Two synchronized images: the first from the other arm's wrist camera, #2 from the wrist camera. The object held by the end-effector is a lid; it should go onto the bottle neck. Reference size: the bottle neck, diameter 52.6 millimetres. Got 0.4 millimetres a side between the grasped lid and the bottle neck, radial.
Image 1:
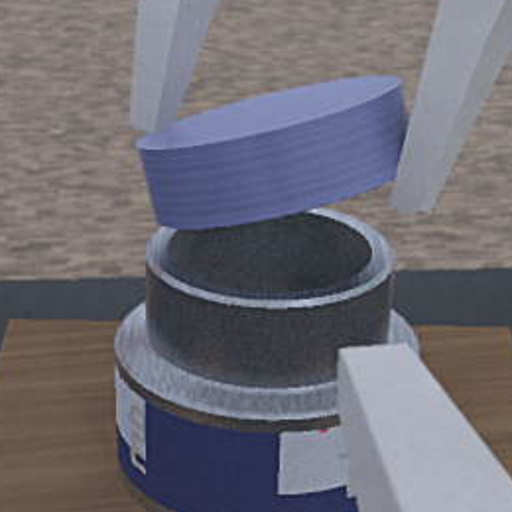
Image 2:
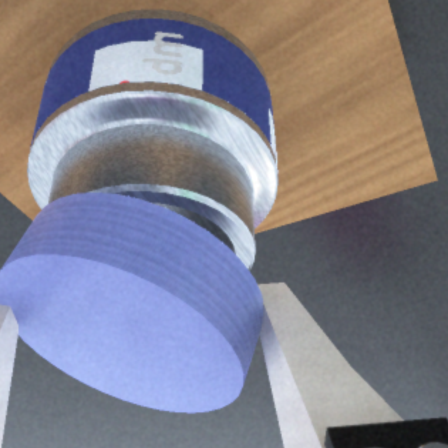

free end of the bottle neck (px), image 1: (269, 247)
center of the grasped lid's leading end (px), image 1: (284, 188)
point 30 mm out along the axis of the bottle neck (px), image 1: (274, 111)
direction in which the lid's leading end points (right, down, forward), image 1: [0.24, 0.94, 0.25]
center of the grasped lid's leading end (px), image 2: (144, 283)
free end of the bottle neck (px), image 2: (148, 259)
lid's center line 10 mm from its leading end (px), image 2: (127, 318)
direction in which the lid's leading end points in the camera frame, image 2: [0.34, -0.75, 0.56]
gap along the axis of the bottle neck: 11.2 mm
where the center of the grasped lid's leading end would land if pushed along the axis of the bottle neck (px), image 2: (147, 243)
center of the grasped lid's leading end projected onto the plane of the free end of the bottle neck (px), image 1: (283, 236)
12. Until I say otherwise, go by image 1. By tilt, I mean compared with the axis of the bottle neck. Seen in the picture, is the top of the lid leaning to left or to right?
left
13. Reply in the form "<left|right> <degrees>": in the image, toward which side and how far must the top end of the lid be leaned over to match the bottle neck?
right 15
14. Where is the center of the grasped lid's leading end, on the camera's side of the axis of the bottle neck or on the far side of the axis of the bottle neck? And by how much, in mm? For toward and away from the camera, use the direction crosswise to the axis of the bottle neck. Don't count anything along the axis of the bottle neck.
5.7 mm to the far side
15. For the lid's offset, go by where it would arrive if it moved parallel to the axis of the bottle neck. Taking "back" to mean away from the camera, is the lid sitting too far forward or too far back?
too far back
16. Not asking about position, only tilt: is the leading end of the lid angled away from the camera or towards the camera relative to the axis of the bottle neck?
towards
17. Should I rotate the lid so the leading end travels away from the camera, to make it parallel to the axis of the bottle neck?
yes
